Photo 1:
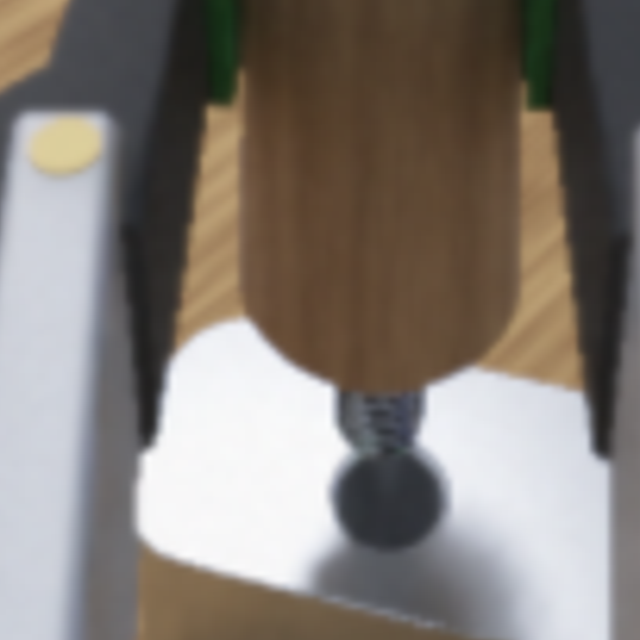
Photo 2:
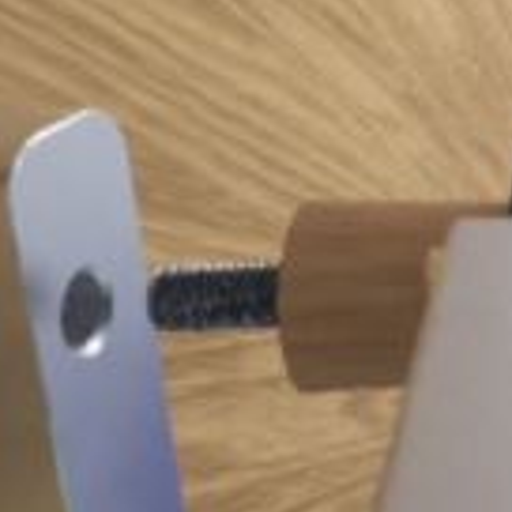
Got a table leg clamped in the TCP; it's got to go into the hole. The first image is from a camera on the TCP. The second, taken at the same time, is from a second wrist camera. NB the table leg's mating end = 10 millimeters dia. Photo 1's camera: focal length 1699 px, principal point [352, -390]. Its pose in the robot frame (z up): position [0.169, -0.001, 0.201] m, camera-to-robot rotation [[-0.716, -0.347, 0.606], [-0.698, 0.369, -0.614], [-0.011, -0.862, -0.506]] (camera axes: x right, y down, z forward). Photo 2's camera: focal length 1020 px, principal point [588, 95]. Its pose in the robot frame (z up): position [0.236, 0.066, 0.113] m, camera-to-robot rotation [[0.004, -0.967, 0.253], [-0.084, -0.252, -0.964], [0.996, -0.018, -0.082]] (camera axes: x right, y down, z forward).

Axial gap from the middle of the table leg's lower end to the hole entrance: 10.7 mm
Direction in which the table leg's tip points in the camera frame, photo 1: [0.00, 0.88, 0.47]
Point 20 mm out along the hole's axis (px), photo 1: [389, 375]
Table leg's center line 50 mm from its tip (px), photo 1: [381, 63]
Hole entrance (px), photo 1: [389, 492]

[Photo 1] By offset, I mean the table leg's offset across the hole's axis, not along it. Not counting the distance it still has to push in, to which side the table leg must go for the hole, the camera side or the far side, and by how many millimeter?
To the camera side, 1.5 mm.

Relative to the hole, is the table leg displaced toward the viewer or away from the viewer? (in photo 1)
Away from the viewer

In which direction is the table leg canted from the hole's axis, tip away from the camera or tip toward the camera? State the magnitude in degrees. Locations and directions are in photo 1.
Toward, 2.2 degrees

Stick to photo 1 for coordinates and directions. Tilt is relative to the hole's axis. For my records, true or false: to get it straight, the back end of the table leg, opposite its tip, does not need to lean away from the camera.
True
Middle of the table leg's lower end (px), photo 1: [379, 418]
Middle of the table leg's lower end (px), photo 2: [160, 297]
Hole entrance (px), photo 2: [88, 310]
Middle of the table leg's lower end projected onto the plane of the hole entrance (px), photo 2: [90, 298]
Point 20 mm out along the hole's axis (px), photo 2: [219, 310]
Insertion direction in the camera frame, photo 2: [-1.00, 0.02, 0.08]
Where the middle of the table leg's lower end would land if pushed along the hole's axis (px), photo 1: [379, 479]
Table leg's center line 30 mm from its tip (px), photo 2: [361, 293]

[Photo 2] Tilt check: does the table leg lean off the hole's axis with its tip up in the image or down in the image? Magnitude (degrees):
Down, 1.2 degrees
